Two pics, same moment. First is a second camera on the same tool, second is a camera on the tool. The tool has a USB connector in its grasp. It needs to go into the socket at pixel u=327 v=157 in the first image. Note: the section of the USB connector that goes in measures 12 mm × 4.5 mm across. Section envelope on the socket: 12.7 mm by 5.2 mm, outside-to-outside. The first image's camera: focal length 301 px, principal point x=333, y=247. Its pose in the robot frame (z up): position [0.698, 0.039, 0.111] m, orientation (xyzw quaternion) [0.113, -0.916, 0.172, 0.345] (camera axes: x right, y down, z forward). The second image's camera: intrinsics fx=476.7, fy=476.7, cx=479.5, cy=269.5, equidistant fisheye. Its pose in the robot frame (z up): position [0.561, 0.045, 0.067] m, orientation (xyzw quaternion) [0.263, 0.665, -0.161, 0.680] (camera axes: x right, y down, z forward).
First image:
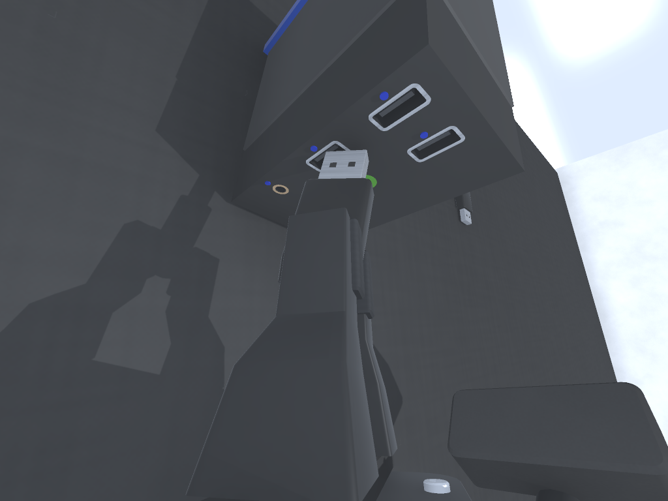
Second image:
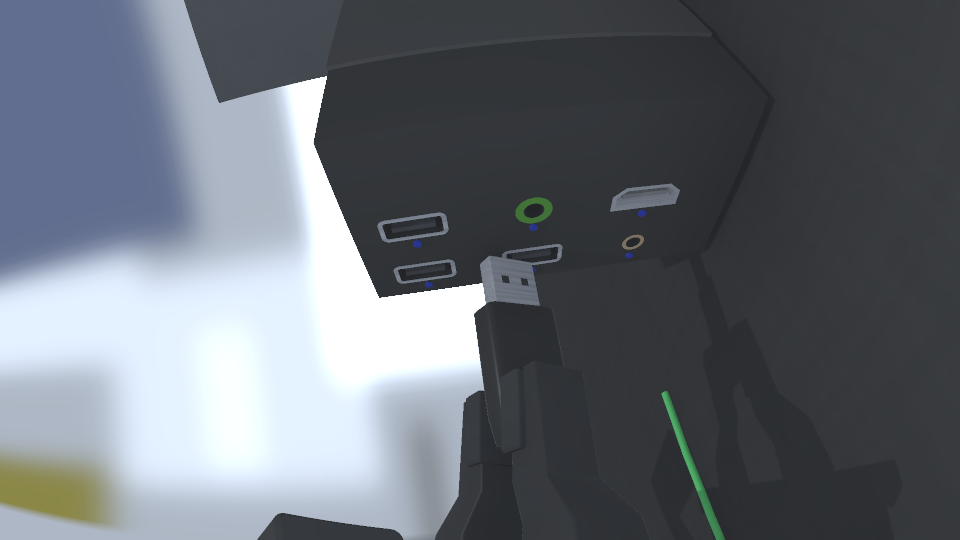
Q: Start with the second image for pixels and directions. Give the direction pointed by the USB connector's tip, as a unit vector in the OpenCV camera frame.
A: [-0.13, -0.89, 0.44]
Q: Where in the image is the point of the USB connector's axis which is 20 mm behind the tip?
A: x=519, y=343
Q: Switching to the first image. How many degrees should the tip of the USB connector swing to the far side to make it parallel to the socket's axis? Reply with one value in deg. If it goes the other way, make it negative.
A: -5.9
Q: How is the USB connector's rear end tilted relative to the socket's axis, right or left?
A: Left
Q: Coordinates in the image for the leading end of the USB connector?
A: x=347, y=156
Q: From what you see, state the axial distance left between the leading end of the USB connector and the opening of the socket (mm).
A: 2 mm
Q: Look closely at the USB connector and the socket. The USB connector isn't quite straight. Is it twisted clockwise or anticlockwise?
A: clockwise
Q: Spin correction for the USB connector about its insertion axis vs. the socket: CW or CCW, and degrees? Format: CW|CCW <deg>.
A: CCW 33.1
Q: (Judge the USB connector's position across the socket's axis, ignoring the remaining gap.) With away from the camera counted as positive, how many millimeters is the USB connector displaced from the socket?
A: -4 mm
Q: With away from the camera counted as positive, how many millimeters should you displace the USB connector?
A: 4 mm
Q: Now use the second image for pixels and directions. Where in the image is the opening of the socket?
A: x=532, y=256
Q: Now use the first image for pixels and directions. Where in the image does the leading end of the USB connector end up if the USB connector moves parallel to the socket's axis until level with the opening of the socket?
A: x=348, y=150
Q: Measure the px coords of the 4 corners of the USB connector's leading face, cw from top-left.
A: x=325, y=151, x=366, y=149, x=369, y=161, x=329, y=162
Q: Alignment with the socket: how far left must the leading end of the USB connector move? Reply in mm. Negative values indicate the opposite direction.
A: 6
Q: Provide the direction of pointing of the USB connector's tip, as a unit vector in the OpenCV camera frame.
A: [0.19, -0.85, 0.49]
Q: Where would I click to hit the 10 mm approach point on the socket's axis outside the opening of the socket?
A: x=324, y=184
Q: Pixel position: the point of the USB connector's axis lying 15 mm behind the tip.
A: x=337, y=196
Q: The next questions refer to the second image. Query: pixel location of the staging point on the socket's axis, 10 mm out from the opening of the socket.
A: x=540, y=291
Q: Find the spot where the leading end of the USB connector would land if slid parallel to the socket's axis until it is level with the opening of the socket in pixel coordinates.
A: x=504, y=255
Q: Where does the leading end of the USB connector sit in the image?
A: x=505, y=262
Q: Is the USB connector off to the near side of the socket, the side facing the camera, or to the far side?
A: near
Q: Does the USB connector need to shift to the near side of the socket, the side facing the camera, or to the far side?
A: far
